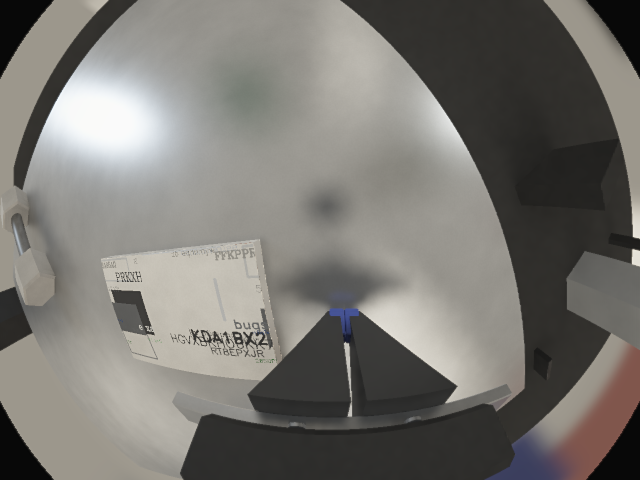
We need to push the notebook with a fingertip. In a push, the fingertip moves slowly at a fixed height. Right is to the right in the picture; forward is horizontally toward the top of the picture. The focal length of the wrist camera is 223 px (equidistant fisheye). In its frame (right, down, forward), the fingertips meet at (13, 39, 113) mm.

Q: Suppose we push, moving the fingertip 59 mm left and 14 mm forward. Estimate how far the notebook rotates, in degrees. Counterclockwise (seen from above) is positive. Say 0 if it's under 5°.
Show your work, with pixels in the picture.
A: The push goes from (343, 313) to (233, 285).
In the picture, it goes mostly left.
The center of mass is at (175, 315).
The push's line passes above the center of mass.
Pushing left, above the center of mass, turns it counterclockwise.
Answer: 9
